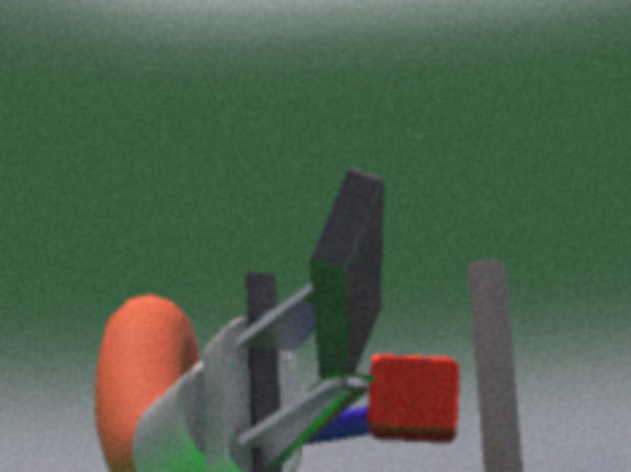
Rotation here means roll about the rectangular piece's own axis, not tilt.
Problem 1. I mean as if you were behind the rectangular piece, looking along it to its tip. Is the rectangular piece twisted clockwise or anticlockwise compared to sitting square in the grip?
anticlockwise
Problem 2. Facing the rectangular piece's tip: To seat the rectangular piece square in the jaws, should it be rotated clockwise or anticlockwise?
anticlockwise
